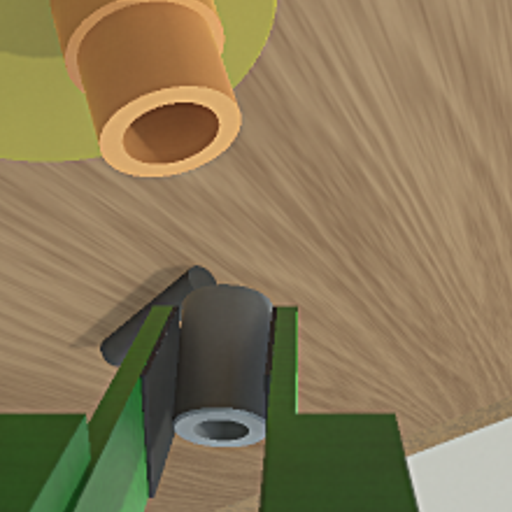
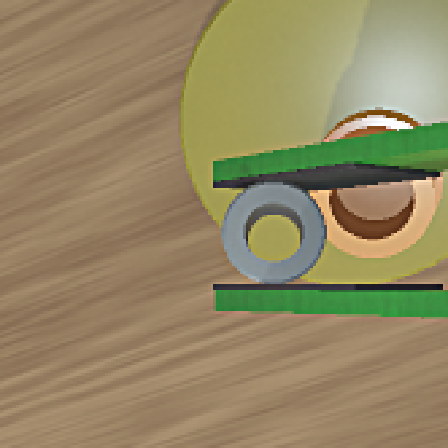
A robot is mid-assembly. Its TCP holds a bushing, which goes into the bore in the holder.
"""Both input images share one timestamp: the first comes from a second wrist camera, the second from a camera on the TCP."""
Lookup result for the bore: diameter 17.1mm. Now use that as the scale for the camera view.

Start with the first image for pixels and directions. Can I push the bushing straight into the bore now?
No. Swing the bushing's back end 17 deg to the right and 9 deg away from the viewer, pivoting on its leading end. Shift the bushing 0.5 mm to the left and 16.2 mm toward the viewer. Then slide it straight in.
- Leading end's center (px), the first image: (228, 308)
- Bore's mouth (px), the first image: (171, 134)
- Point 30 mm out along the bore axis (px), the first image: (218, 286)
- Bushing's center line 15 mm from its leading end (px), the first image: (224, 384)
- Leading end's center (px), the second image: (274, 239)
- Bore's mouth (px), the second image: (371, 199)
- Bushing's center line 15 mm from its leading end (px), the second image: (273, 235)
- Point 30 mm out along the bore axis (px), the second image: (364, 237)
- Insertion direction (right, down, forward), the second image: [0.22, -0.25, 0.94]
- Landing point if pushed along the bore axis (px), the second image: (292, 205)
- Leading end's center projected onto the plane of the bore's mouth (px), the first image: (189, 181)
